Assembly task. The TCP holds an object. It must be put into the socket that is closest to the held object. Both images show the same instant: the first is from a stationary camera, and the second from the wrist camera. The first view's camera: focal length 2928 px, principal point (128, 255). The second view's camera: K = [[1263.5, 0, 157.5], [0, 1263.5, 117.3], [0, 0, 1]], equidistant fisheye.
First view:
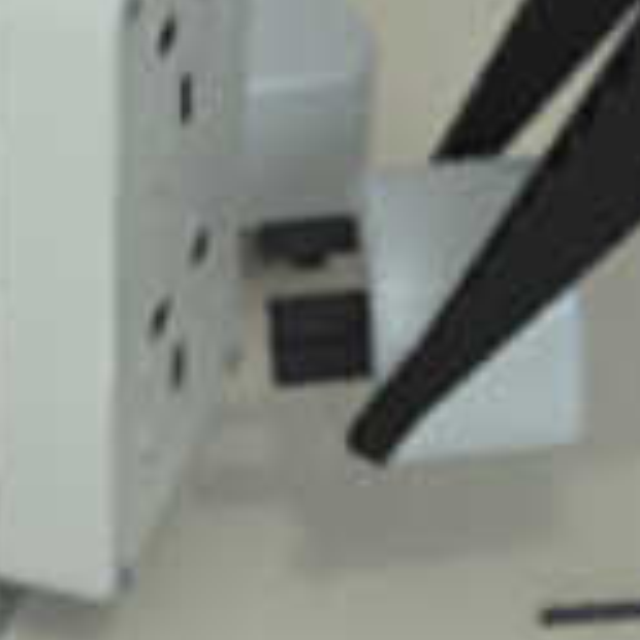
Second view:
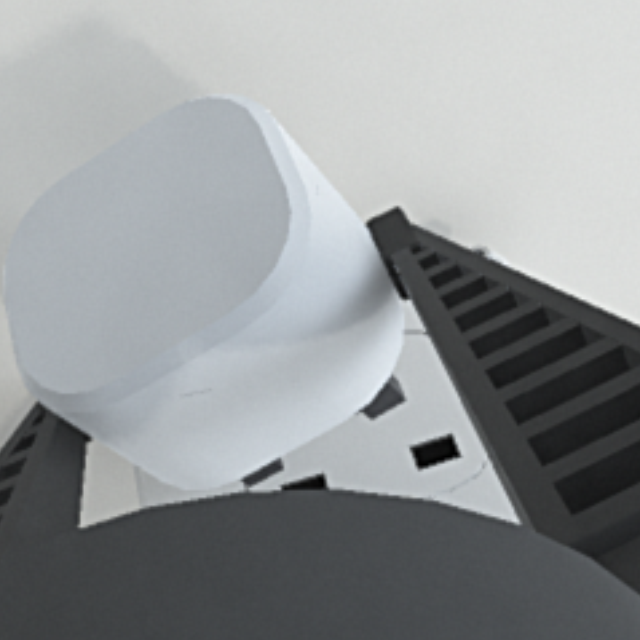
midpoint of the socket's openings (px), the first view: (179, 330)
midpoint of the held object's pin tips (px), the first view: (267, 326)
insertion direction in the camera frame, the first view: [-0.95, -0.18, 0.25]
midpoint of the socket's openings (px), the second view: (355, 427)
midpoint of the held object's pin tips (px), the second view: (307, 388)
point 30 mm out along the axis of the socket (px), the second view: (329, 311)
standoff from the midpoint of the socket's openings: 13 mm
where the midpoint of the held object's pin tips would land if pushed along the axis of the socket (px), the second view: (319, 436)
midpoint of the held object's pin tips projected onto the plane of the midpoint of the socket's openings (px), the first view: (190, 311)

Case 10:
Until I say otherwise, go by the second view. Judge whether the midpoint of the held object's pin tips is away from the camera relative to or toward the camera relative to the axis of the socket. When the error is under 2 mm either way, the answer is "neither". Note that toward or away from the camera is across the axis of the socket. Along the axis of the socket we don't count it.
neither

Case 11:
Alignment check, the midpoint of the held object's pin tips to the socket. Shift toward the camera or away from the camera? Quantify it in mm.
0 mm

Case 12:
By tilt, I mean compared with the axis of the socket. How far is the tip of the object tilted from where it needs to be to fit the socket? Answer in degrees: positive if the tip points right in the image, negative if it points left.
+19°

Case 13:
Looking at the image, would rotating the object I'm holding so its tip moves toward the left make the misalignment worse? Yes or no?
No

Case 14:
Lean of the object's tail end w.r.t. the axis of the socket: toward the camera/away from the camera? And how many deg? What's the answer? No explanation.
toward, 8°

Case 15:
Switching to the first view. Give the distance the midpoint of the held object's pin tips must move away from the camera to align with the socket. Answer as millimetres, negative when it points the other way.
-5

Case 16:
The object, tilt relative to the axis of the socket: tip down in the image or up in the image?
down

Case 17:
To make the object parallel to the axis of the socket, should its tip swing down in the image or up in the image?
up
